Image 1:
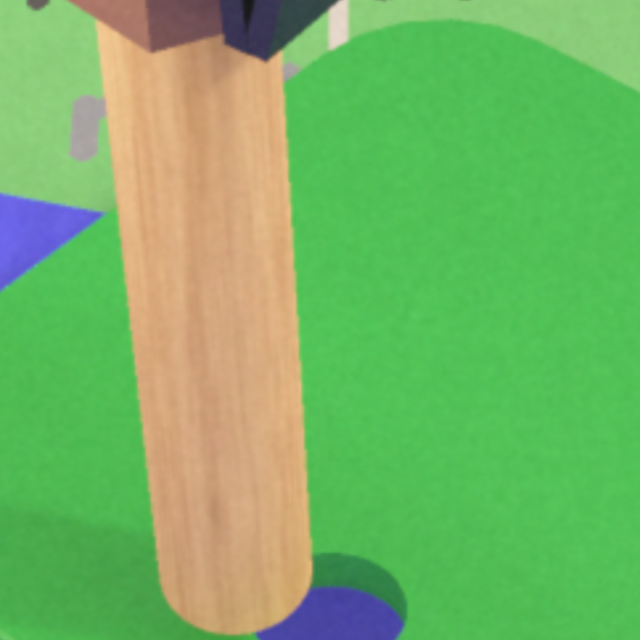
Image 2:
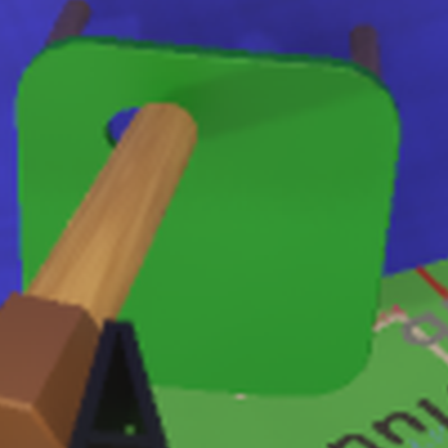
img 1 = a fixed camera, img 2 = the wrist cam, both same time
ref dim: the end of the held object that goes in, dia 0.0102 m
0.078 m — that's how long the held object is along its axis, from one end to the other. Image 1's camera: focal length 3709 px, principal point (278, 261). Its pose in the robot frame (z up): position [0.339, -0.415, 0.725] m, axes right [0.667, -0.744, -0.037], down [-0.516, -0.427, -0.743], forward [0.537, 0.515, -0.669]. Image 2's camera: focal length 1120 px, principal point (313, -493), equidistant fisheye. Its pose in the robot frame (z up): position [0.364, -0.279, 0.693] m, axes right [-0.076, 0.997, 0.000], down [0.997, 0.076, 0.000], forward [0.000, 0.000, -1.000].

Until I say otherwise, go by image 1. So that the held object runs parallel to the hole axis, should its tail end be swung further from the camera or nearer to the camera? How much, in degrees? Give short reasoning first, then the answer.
If it were straight, the held object would be seen about 43° from end-on
It's seen about 35° from end-on
Its tail end leans 43 - 35 = 8° nearer to the camera, so its leading end points further from the camera
Answer: Further, 8 deg
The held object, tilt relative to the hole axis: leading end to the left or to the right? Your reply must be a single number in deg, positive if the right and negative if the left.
+1
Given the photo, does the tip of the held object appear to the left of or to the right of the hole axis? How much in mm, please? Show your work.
Leading end at (236, 577), hole at (328, 610)
Gap along the axis ≈ 3.5 mm
Pushed straight in, it lands at (238, 613)
Its miss has a component of 89.8 px to the left
Scale that way ≈ 14.8 px/mm
Offset = 89.8 / 14.8 = 6.1 mm
Answer: Left, 6.1 mm
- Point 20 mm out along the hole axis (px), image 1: (319, 397)
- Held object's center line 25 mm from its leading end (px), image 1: (216, 346)
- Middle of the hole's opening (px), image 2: (139, 136)
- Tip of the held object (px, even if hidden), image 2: (165, 129)
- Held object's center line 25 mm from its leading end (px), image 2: (126, 204)
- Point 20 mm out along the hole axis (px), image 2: (119, 207)
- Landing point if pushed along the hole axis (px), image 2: (168, 117)
